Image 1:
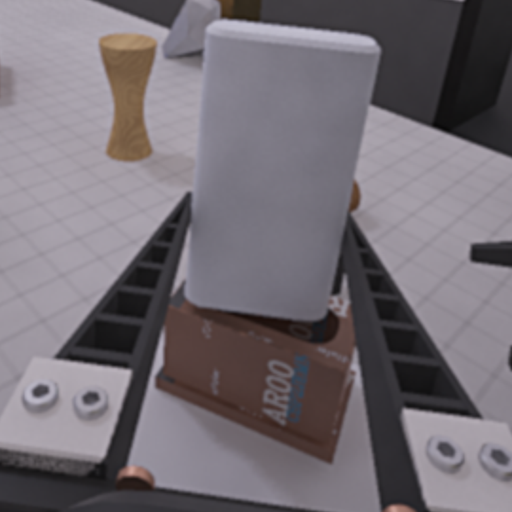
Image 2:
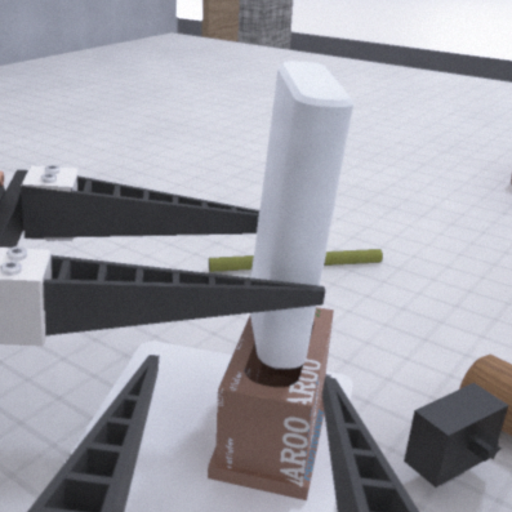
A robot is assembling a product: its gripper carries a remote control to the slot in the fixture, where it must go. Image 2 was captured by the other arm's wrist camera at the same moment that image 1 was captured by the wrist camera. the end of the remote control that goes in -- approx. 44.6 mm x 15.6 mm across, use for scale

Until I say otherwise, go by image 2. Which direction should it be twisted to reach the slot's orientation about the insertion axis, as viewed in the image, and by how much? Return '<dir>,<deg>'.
clockwise,18.1
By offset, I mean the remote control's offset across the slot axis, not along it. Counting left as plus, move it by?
-2.6 mm
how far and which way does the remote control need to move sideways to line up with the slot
2.6 mm right
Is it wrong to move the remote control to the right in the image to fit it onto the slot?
No
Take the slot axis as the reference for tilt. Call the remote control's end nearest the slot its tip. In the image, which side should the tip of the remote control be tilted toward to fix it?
Right
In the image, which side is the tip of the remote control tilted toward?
Left
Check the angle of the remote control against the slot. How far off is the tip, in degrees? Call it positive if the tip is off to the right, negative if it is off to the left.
-3.6°
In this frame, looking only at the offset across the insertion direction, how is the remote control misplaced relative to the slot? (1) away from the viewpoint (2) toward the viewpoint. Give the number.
1
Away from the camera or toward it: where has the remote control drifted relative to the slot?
Away from it
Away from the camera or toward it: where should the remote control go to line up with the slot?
Toward it
